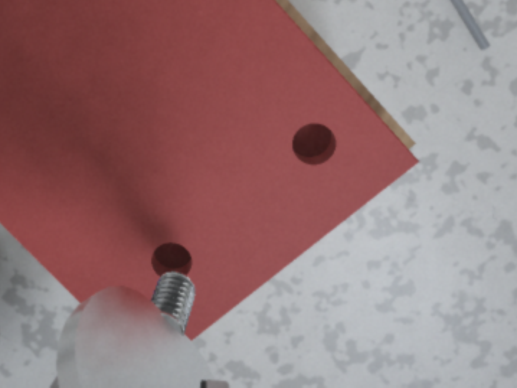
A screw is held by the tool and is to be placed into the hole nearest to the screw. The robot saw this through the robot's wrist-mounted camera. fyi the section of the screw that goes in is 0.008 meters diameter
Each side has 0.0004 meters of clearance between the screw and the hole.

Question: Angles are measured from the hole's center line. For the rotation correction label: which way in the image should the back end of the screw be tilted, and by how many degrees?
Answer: Right, 9°
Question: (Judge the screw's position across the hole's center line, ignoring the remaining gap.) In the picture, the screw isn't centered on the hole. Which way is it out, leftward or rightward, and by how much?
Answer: Rightward, 1.7 mm
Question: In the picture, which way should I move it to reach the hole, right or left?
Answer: left
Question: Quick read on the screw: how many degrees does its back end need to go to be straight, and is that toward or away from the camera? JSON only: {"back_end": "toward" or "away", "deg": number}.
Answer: {"back_end": "toward", "deg": 11}
